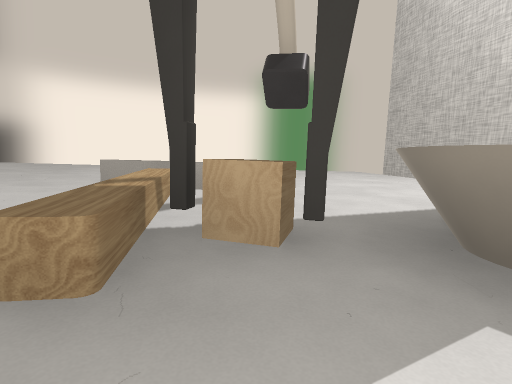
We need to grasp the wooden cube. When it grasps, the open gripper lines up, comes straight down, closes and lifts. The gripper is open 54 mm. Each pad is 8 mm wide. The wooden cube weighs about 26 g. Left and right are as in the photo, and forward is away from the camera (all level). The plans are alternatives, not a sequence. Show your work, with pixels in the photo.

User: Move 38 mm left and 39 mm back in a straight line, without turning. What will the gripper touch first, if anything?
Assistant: Path of the gripper's tip: (244, 212) to (128, 230)
Height above the table: 11 mm to 11 mm
After 15 mm, a finger hits the hammer at (139, 189).
Answer: The hammer

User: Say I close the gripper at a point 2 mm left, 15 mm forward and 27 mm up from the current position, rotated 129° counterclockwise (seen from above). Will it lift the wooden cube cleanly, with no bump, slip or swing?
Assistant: Open fingertips: (225, 154) and (268, 155)
Their height above the table: 37 mm
Way in: clear.
Between the pads: nothing. They close 2 mm short of it.
Answer: No.

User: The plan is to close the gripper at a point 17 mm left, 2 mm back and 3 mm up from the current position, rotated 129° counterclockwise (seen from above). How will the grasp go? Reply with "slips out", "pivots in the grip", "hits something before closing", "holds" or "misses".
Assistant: Open fingertips: (192, 197) and (227, 217)
Their height above the table: 14 mm
Way in: clear.
The fingers overlap it by 21 mm from their tips.
They meet a corner or a slope.
That's too steep for friction to hold.
Answer: slips out

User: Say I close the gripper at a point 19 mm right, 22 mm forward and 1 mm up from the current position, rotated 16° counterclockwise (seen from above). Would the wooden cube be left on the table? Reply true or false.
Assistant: Open fingertips: (231, 202) and (331, 204)
Their height above the table: 12 mm
Way in: a finger hits the wooden cube at (230, 159).
Answer: true

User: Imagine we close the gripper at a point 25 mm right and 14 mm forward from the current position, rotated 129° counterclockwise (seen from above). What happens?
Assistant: Open fingertips: (270, 200) and (329, 219)
Their height above the table: 11 mm
Way in: clear.
The fingers overlap it by 24 mm from their tips.
They meet a corner or a slope.
That's too steep for friction to hold.
Answer: It slips out as the fingers close.

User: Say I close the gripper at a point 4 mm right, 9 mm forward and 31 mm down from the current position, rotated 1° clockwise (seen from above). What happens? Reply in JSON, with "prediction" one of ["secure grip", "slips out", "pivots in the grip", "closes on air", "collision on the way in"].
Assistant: Open fingertips: (201, 263) and (304, 277)
Their height above the table: -20 mm
Way in: a finger hits the table at (191, 223).
Answer: {"prediction": "collision on the way in"}

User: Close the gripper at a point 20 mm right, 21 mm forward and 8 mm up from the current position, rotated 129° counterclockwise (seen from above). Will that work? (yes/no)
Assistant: Open fingertips: (261, 185) and (314, 198)
Their height above the table: 19 mm
Way in: clear.
The fingers overlap it by 16 mm from their tips.
They meet a corner or a slope.
That's too steep for friction to hold.
Answer: no
